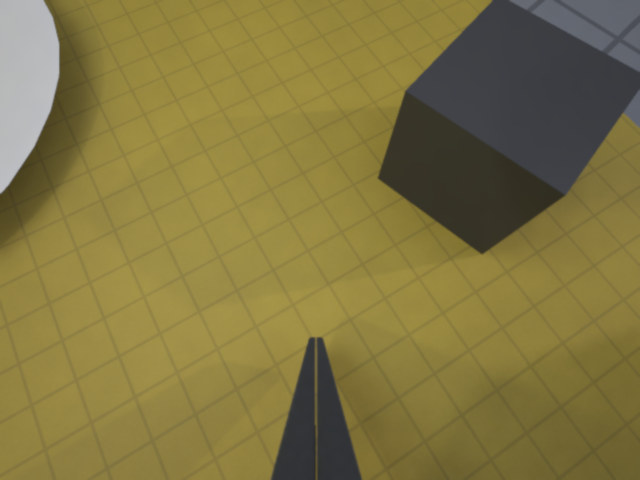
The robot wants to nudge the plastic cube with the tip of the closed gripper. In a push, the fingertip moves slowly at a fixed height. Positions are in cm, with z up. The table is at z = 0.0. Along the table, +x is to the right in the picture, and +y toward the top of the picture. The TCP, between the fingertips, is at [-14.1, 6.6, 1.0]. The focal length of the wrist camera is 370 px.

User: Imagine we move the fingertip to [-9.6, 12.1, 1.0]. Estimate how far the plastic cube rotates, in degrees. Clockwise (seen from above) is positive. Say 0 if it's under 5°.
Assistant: 0

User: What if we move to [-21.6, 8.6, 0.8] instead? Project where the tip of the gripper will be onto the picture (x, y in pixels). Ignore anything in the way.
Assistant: [88, 287]
